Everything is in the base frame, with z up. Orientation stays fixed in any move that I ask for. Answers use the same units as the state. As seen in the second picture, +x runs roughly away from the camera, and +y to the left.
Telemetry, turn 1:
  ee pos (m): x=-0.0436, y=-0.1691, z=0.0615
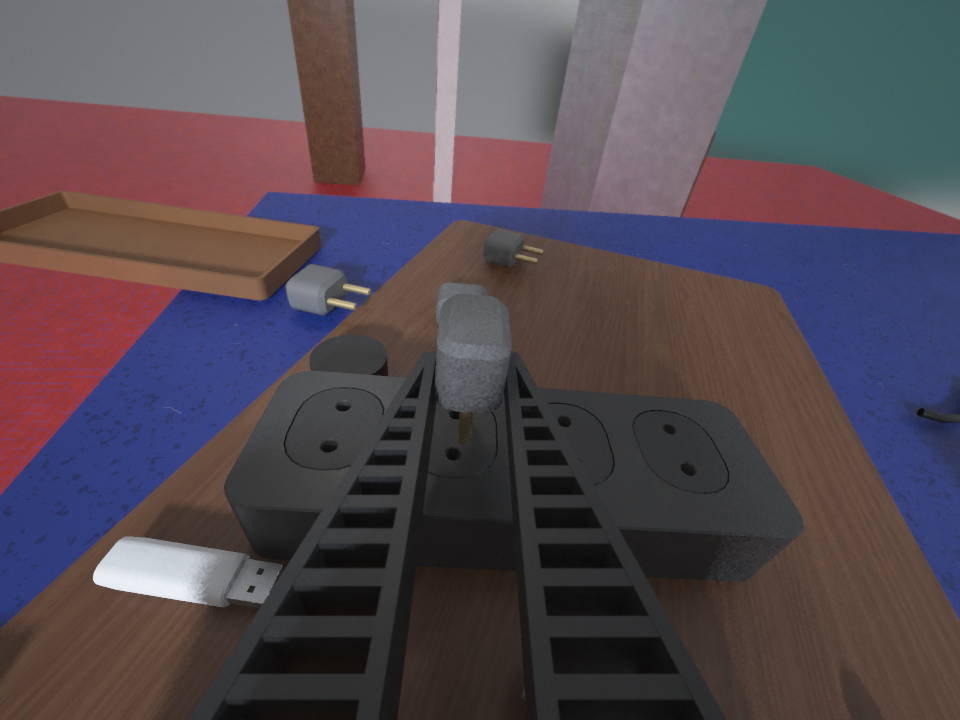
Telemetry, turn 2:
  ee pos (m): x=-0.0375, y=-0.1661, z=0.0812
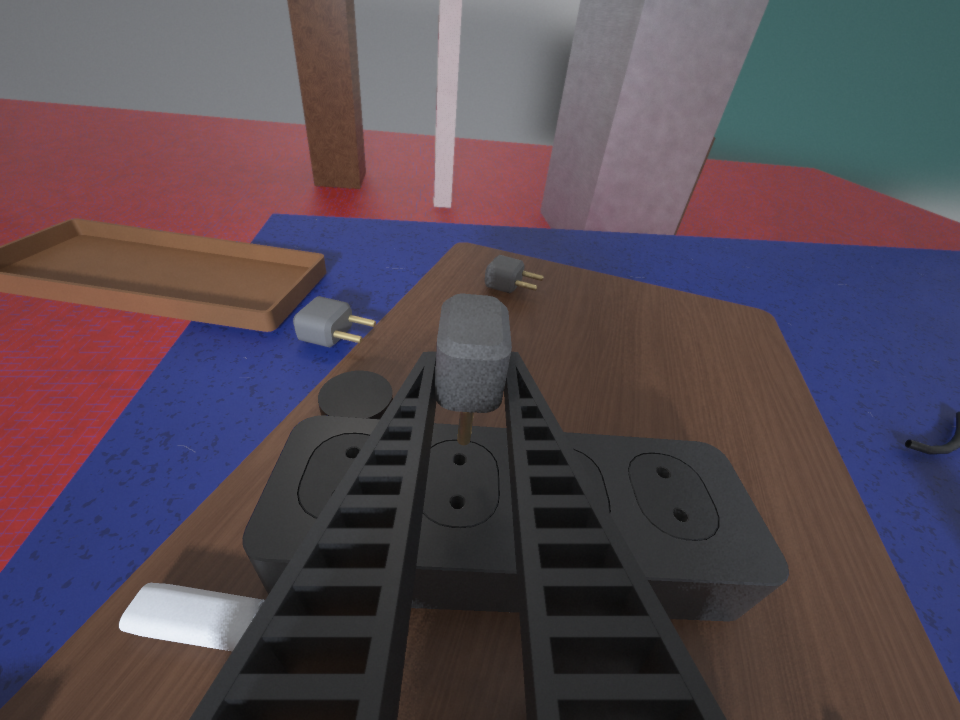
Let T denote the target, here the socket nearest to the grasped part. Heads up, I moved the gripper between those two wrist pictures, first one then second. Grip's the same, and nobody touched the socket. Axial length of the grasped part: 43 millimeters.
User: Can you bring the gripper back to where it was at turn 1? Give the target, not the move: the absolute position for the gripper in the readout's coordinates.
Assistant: x=-0.0436, y=-0.1691, z=0.0615
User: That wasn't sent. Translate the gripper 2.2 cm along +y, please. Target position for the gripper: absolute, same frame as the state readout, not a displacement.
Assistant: x=-0.0375, y=-0.1441, z=0.0812
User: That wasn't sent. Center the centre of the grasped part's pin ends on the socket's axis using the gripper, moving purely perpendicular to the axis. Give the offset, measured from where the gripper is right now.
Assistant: x=-0.0061, y=0.0001, z=0.0000
